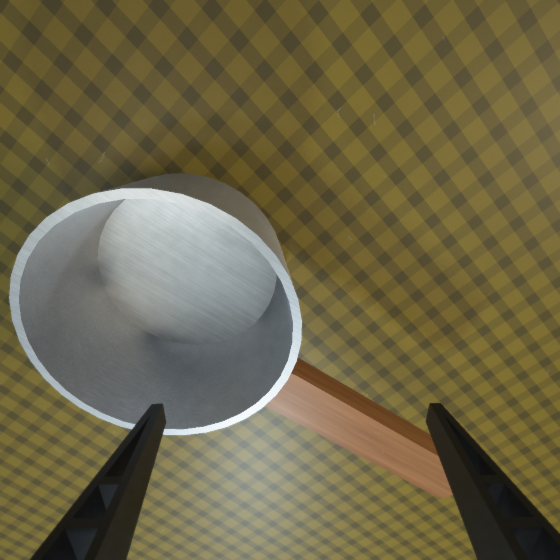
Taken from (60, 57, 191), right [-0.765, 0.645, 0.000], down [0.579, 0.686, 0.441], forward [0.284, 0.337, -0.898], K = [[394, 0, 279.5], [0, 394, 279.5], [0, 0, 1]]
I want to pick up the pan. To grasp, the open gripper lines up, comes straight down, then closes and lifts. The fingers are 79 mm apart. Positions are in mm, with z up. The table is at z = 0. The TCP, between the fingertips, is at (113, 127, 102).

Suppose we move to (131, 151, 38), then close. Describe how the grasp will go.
It swings in the fingers, since they grip too far from its center of mass.

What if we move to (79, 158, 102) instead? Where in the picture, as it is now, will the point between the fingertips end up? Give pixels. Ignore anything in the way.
(446, 416)

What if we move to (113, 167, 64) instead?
(352, 400)

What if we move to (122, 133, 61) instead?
(284, 356)

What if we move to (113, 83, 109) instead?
(182, 331)

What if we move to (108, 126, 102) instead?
(306, 403)

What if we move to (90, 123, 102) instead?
(350, 365)

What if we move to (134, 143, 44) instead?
(278, 362)

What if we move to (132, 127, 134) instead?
(239, 550)
